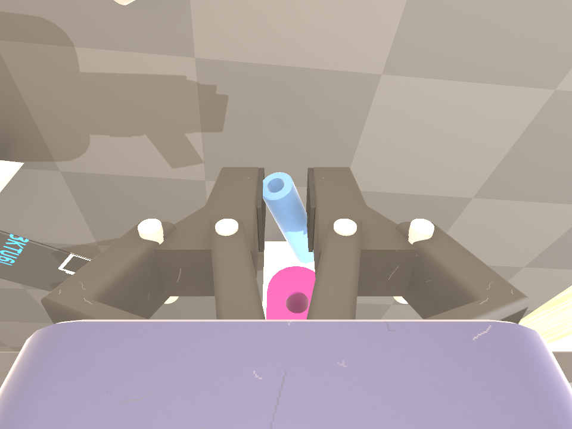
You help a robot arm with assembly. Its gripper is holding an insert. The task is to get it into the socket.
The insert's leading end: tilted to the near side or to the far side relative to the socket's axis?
far side
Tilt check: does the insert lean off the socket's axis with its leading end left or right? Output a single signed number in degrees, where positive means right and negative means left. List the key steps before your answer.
Leading end at (307, 250)
30 mm back along its center line: (277, 189)
If it were straight, that would be at (313, 185)
The difference has a component of 35.1 px left
At about 4.27 px/mm, that's 35.1 / 4.27 = 8.2 mm
Its tail end leans asin(8.2 / 30) = 16° that way, so its leading end points right
So: 16
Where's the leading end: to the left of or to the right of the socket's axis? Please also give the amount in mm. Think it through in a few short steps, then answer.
Leading end at (307, 250), socket at (297, 302)
Gap along the axis ≈ 38.0 mm
Pushed straight in, it lands at (303, 303)
Its miss has a component of 6.4 px right
Scale that way ≈ 2.74 px/mm
Offset = 6.4 / 2.74 = 2.3 mm
So: right, 2.3 mm
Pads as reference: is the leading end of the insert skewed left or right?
right
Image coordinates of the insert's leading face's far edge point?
(308, 238)
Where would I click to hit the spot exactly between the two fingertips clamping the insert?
(285, 190)
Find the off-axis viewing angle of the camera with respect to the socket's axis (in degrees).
24 degrees
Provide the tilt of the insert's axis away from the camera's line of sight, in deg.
32 degrees
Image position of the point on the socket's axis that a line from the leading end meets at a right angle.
(299, 249)
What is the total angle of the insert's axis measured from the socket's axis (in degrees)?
16 degrees
